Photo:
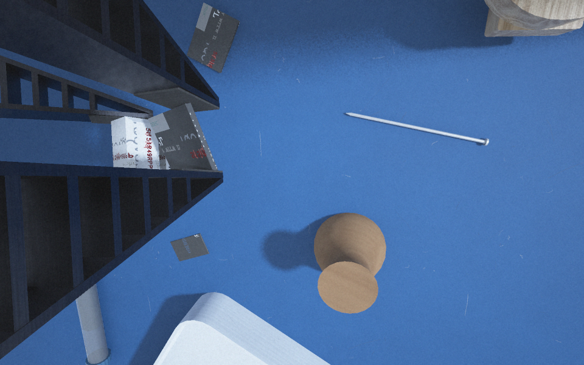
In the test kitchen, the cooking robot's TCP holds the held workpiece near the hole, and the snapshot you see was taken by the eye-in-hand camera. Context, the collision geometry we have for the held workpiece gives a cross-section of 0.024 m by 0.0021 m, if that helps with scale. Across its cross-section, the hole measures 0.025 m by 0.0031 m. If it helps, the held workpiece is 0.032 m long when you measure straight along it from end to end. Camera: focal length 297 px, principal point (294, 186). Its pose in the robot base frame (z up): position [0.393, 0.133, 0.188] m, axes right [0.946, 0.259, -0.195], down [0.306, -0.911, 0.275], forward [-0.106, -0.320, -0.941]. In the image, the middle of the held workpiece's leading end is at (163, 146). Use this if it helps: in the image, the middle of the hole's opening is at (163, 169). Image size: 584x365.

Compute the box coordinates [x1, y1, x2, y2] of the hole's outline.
[158, 142, 167, 196]

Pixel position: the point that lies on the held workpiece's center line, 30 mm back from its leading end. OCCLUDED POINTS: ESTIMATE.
(199, 138)

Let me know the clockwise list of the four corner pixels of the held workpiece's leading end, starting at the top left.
(147, 118), (152, 117), (177, 172), (173, 174)

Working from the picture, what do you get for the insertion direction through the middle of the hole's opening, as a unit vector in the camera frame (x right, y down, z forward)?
[-0.80, 0.03, 0.59]

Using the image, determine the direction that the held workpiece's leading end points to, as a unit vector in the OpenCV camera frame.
[-0.72, -0.01, 0.69]

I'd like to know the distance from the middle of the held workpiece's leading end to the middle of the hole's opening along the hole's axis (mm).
14.8 mm

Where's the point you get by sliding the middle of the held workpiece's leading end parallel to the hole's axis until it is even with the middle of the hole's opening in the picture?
(144, 150)

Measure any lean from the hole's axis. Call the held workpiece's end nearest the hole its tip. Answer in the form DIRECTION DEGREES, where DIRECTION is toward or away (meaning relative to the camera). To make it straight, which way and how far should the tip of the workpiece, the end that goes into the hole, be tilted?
toward 8

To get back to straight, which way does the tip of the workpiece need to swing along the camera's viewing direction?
Toward the camera

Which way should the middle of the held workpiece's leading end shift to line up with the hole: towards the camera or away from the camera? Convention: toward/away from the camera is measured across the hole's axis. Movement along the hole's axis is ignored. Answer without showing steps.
away

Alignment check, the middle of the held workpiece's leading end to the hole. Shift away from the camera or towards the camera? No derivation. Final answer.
away

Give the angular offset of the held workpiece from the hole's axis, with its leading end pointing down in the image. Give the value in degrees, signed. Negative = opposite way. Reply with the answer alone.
0

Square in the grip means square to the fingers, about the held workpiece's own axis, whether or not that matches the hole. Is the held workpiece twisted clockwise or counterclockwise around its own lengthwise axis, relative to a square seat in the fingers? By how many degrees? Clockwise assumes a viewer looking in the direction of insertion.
counterclockwise, 23°

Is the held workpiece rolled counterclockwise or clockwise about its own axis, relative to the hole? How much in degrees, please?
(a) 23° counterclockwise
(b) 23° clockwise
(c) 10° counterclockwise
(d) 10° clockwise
a

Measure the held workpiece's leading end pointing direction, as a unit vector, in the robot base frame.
[-0.76, -0.40, -0.51]

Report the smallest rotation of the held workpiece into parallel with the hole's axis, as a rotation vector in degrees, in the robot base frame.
[-3, 7, 0]

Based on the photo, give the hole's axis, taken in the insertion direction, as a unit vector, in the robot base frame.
[-0.82, -0.42, -0.39]
